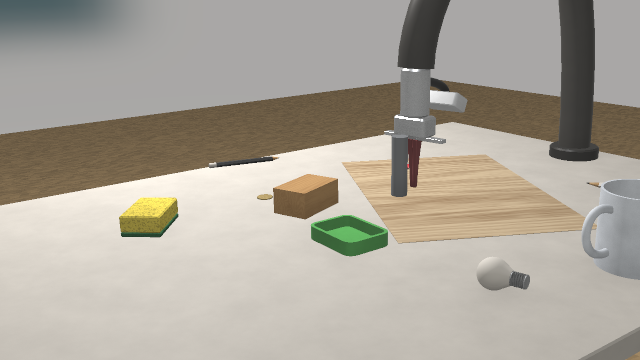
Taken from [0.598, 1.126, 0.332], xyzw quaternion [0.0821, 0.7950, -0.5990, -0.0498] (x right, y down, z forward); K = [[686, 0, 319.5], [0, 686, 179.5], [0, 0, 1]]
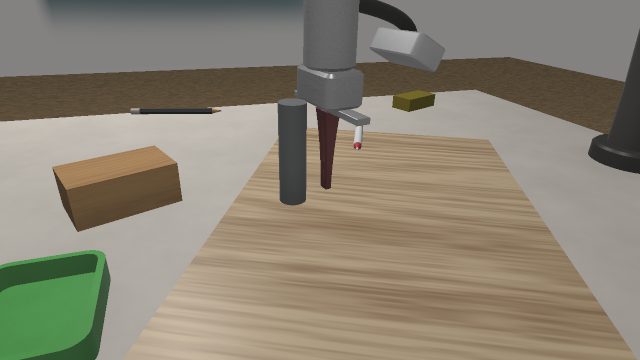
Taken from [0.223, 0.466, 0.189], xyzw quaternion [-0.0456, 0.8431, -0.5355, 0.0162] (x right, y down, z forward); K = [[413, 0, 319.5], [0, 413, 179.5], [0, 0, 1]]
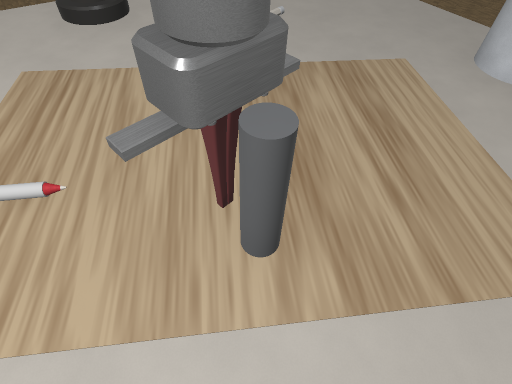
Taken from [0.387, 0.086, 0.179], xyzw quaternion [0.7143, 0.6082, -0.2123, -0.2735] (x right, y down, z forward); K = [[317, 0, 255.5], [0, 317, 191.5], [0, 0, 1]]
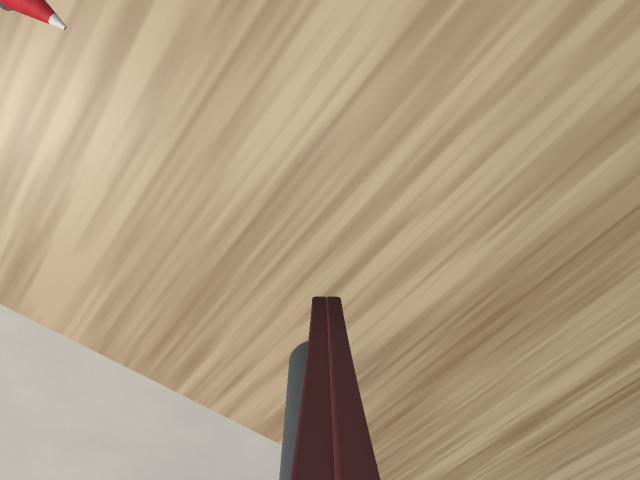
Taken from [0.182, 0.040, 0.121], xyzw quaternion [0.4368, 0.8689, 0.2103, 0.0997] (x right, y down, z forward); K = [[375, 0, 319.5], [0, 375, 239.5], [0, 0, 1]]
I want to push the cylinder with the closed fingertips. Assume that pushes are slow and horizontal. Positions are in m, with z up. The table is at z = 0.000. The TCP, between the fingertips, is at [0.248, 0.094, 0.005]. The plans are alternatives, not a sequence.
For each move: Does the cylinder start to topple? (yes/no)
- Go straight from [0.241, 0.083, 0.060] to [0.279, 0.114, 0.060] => yes
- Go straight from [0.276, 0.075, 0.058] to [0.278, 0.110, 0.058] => yes
